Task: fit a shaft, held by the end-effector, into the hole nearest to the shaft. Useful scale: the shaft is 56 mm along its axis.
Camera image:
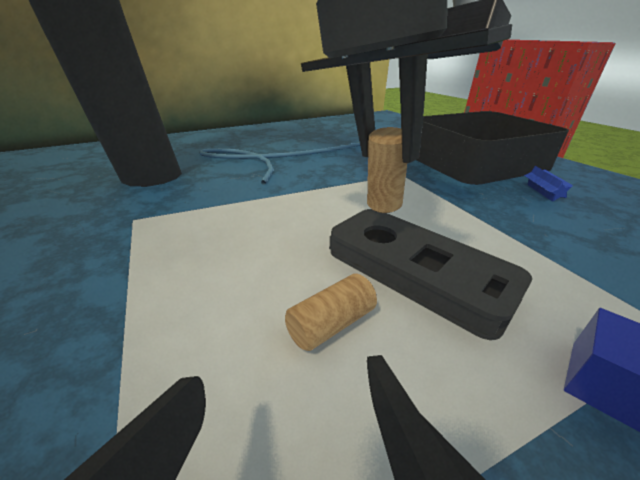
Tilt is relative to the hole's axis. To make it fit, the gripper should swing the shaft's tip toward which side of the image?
Left
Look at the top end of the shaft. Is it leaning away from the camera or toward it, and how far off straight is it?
Toward the camera, 7 degrees
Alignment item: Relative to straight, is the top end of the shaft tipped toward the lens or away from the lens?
The top end is tipped 7° toward the lens.
